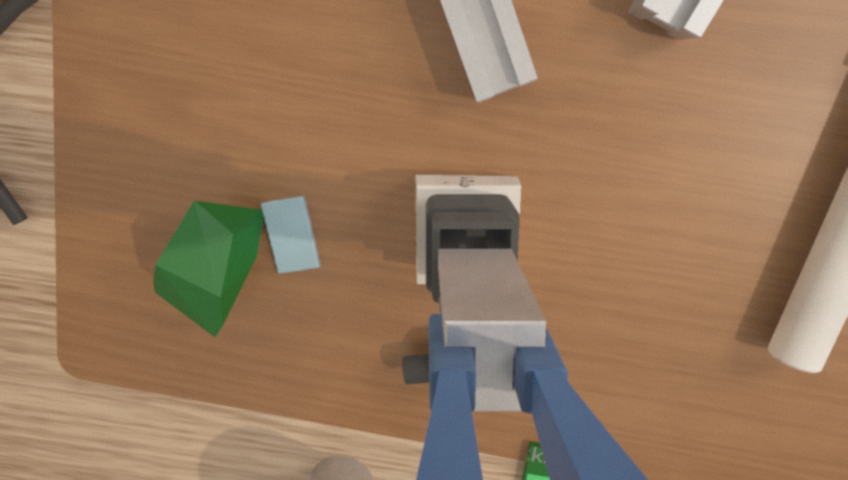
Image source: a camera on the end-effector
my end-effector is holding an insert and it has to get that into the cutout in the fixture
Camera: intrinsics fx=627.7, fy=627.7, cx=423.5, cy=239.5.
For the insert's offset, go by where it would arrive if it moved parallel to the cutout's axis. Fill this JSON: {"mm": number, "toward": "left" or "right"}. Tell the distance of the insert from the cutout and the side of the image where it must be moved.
{"mm": 1.7, "toward": "right"}

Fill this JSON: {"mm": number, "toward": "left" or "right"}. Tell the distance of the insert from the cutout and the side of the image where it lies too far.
{"mm": 1.7, "toward": "left"}

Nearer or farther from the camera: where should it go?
nearer

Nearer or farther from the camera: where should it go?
nearer

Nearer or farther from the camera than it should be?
farther
